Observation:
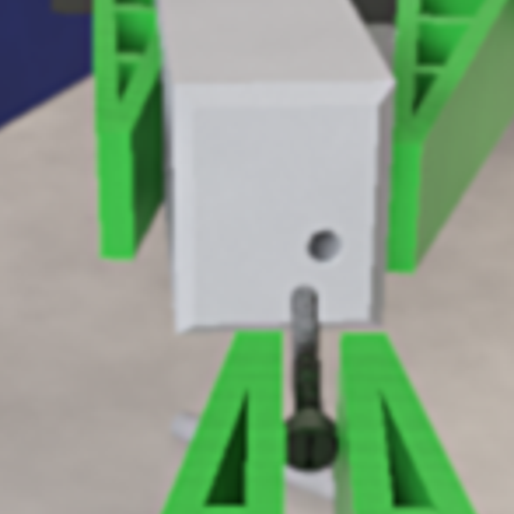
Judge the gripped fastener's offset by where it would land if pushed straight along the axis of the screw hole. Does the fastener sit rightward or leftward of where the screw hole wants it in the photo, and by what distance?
Leftward, 4 mm
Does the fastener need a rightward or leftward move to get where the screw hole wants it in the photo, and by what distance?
Rightward, 4 mm
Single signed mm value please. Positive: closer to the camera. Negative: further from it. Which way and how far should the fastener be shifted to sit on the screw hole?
-7
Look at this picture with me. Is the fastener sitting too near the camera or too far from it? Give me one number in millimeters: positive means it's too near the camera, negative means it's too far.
+7 mm
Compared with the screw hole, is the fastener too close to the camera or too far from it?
Too close
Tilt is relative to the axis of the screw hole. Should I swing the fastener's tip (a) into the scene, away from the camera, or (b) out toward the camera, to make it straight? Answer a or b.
a
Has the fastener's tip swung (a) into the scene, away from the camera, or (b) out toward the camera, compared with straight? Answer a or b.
b
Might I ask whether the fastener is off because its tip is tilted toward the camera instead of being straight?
Yes
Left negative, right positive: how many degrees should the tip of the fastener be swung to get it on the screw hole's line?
-8°
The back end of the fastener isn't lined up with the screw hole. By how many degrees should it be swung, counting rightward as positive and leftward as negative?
+8°
